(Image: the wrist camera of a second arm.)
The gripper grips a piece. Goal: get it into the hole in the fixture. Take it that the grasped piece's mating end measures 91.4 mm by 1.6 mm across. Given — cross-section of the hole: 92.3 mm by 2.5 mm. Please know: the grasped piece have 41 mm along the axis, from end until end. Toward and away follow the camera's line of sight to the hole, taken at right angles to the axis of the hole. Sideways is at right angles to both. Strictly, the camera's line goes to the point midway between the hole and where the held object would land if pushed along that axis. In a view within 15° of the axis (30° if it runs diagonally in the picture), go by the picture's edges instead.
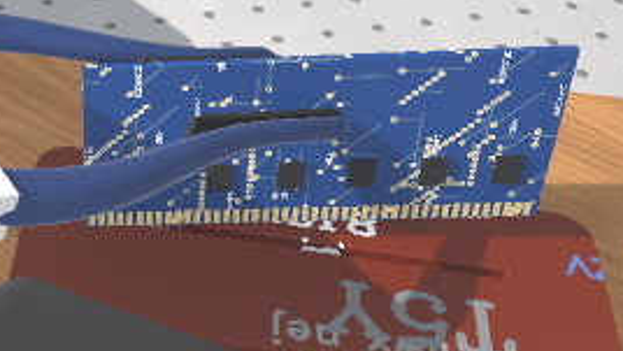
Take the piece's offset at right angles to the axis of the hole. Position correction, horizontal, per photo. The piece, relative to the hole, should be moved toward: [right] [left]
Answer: Left
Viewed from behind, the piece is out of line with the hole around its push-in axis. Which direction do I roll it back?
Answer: Clockwise
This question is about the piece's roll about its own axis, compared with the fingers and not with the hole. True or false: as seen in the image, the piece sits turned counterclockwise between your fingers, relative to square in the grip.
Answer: False
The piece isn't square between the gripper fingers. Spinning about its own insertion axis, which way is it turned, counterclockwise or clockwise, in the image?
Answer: clockwise
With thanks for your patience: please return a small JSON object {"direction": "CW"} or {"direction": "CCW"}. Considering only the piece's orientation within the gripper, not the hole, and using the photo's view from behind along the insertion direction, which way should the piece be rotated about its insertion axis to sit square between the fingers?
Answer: {"direction": "CCW"}
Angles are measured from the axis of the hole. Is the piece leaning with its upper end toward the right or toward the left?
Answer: Its upper end is leaning toward the left.
